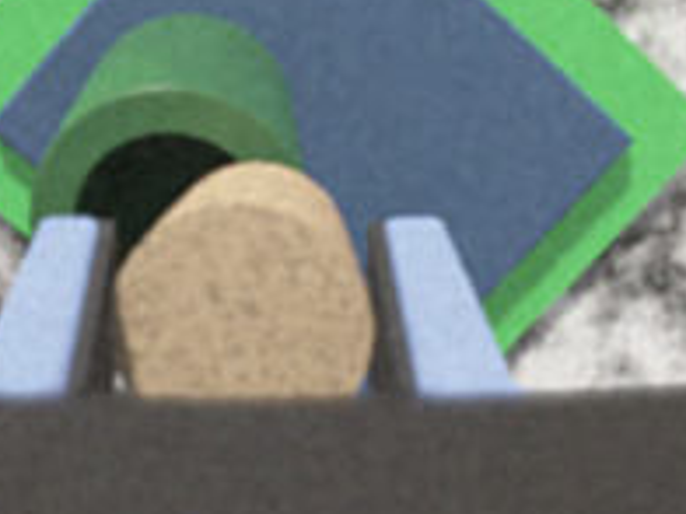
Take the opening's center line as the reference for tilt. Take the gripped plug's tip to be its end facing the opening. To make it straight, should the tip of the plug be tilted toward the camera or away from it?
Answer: The tip should be tilted 6.1° toward the camera.
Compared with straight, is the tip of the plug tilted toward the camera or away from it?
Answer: The tip is tilted 6.1° away from the camera.
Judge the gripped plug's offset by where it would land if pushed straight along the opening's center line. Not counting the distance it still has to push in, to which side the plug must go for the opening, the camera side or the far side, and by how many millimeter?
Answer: To the camera side, 0.6 mm.
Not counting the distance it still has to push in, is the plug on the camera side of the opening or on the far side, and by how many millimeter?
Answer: On the far side, 0.6 mm.
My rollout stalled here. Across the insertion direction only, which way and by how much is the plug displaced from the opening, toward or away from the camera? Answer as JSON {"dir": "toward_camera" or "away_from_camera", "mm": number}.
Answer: {"dir": "away_from_camera", "mm": 0.6}
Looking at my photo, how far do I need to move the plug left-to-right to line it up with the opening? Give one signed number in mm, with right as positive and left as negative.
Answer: -9.8 mm
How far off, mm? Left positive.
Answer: -9.8 mm
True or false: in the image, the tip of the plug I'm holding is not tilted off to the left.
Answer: True
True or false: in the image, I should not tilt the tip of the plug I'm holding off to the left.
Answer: False
